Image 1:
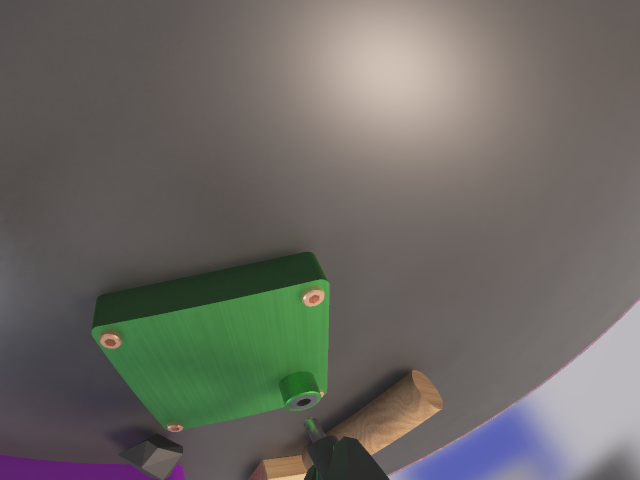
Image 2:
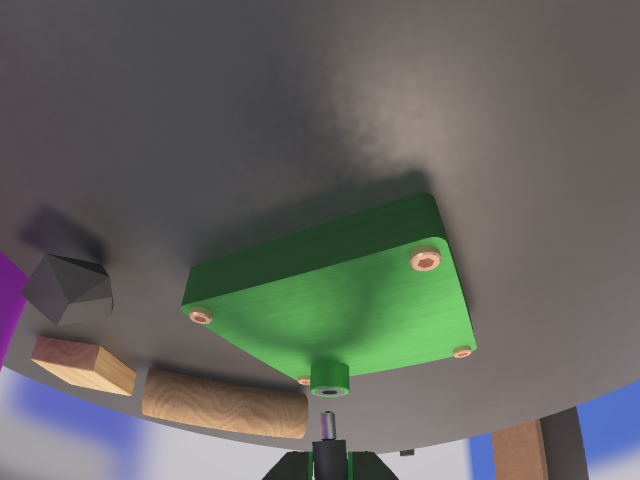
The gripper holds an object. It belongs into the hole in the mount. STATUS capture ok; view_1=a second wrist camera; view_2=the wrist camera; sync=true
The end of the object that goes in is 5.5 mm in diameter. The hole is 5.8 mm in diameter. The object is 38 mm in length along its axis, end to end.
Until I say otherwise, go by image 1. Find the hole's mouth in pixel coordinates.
[303, 402]
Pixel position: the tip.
[309, 420]
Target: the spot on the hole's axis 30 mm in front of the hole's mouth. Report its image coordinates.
[329, 472]
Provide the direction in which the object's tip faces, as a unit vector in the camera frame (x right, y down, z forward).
[-0.43, -0.54, 0.73]
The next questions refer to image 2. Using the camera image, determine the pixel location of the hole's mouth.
[329, 392]
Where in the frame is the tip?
[326, 411]
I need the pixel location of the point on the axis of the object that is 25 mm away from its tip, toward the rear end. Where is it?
[331, 478]
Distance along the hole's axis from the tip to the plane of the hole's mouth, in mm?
7.4 mm
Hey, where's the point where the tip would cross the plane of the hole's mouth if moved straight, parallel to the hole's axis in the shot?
[327, 392]
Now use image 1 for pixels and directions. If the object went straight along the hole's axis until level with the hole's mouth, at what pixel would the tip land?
[303, 403]
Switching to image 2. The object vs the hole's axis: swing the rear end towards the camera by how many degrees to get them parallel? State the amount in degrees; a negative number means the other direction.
+6
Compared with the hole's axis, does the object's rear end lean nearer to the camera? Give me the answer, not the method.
No
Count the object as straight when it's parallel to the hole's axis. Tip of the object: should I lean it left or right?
Right.
